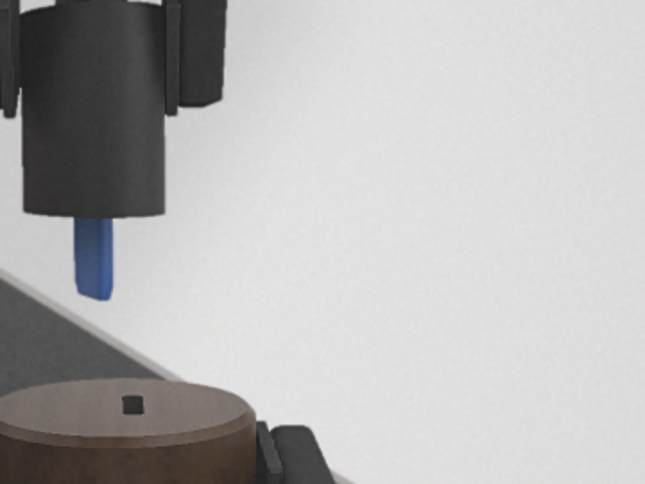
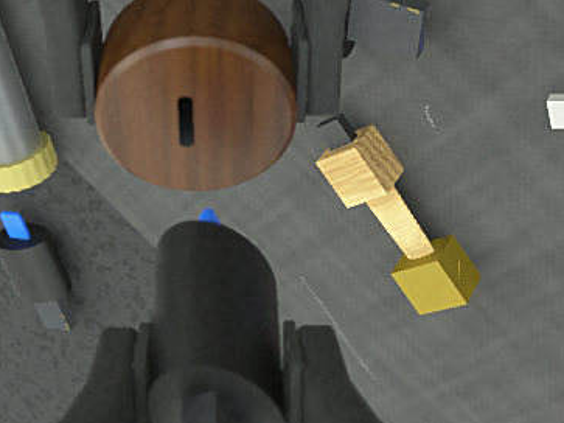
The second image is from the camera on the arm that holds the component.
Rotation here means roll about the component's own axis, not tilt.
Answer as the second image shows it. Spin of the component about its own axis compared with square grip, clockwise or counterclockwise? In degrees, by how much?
Counterclockwise, 22°
